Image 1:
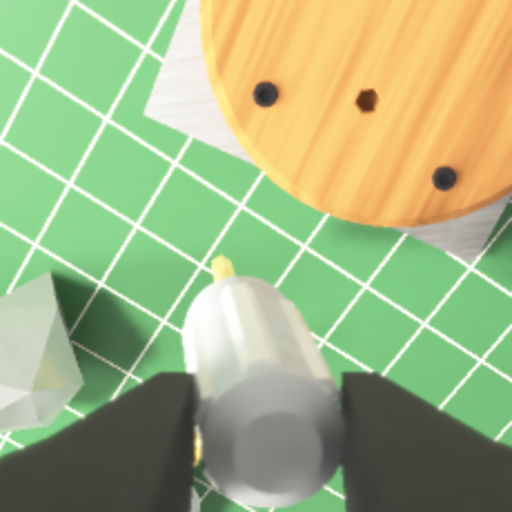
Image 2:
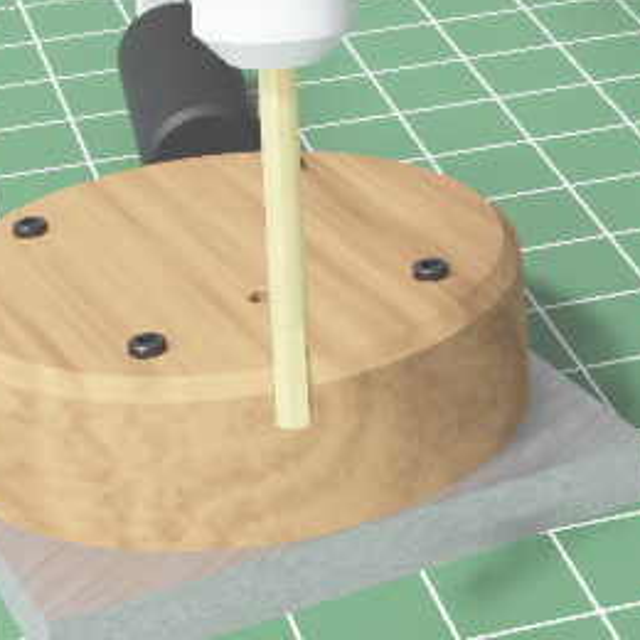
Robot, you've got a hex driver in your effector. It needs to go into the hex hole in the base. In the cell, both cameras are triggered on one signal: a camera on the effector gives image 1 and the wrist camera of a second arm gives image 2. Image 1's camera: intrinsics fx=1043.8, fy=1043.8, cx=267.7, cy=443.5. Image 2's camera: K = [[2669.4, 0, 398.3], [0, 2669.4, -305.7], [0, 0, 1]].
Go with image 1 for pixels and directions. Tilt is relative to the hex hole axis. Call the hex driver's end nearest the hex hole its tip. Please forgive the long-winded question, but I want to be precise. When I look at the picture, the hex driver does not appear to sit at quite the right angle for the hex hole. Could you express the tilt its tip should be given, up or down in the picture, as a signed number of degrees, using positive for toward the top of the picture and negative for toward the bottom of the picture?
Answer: +3°
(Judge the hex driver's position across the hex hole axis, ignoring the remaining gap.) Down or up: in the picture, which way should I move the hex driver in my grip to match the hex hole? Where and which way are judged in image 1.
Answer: up
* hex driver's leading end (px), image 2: (295, 424)
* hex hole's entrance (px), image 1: (368, 101)
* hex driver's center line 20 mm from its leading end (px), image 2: (284, 211)
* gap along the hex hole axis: 2.1 mm
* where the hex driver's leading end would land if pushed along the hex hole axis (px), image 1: (221, 261)
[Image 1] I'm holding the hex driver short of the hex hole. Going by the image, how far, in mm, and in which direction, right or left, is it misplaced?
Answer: 23.8 mm, left
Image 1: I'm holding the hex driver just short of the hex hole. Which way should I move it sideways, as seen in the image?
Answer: Right.
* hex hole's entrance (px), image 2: (265, 294)
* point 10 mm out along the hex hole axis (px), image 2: (257, 204)
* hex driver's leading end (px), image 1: (221, 265)
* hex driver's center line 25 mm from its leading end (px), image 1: (233, 305)
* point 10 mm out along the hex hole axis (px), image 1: (374, 111)
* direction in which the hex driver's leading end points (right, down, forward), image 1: [-0.11, -0.39, 0.91]
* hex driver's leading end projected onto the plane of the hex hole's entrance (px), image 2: (297, 446)
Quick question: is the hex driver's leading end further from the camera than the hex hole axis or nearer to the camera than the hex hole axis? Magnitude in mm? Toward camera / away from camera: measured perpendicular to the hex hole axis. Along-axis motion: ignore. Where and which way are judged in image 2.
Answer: 35.2 mm nearer
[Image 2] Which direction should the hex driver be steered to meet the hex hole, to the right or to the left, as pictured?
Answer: It should be steered to the left.
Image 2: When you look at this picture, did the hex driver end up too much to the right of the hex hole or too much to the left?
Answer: right
